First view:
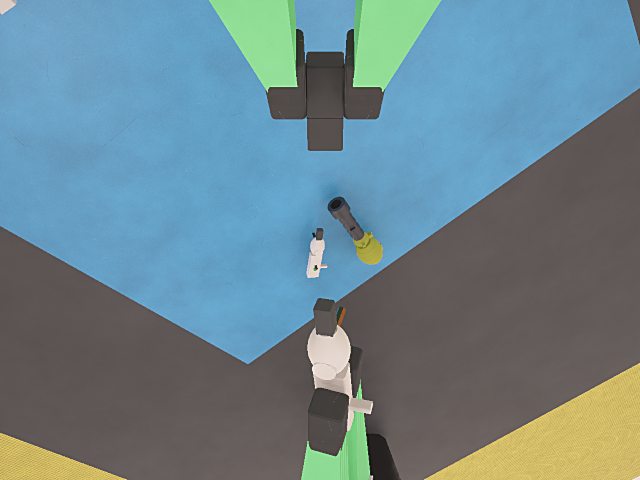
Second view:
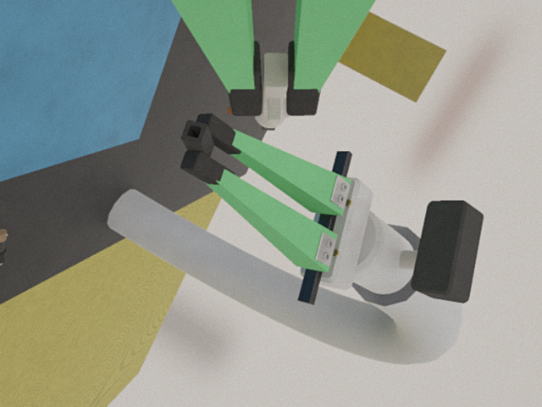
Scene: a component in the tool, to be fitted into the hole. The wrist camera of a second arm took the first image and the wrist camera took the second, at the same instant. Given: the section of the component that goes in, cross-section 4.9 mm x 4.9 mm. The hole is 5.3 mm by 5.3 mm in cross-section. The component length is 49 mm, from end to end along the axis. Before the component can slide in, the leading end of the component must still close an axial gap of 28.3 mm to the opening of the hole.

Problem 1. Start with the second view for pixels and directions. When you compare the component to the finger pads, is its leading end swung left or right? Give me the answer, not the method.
Left
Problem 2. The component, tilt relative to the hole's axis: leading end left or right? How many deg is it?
2° left
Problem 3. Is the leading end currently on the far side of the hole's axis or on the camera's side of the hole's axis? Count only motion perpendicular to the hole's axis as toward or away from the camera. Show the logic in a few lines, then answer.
The second view: leading end at (268, 124), hole at (194, 131)
The first view: leading end at (323, 304), hole at (325, 142)
Let g be the gap along the axis, d the offset away from the second view's camera, and s the offset to the right in the second view
s ≈ 29.6 mm
In the second view it looks -8.1 mm out along the axis: 0.41 g + 0.9 d - 0.15 s = -8.1
In the first view it looks 41.9 mm out along the axis: 0.85 g - 0.26 d + 0.45 s = 41.9
Solving: g = 28.4 mm, d = -17.0 mm
Final answer: Camera's side
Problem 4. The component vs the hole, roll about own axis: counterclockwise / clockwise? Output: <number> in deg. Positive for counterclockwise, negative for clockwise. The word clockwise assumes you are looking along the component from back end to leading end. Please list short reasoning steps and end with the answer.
Across its leading end, its midline runs from (262, 124) to (275, 124)
Matched to the hole, that would run from (262, 122) to (274, 126)
So it's rolled about 16° counterclockwise
Final answer: 16
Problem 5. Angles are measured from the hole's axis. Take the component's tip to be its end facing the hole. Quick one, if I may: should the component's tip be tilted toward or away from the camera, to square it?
Toward
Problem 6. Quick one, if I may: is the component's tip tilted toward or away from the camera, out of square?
Away
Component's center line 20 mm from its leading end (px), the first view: (329, 356)
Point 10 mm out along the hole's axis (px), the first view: (325, 172)
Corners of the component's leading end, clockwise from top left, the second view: (262, 118), (275, 118), (275, 130), (262, 130)
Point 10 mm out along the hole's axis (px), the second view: (190, 122)
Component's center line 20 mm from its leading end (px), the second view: (271, 106)
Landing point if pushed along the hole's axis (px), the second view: (269, 150)
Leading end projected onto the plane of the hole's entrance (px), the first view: (323, 221)
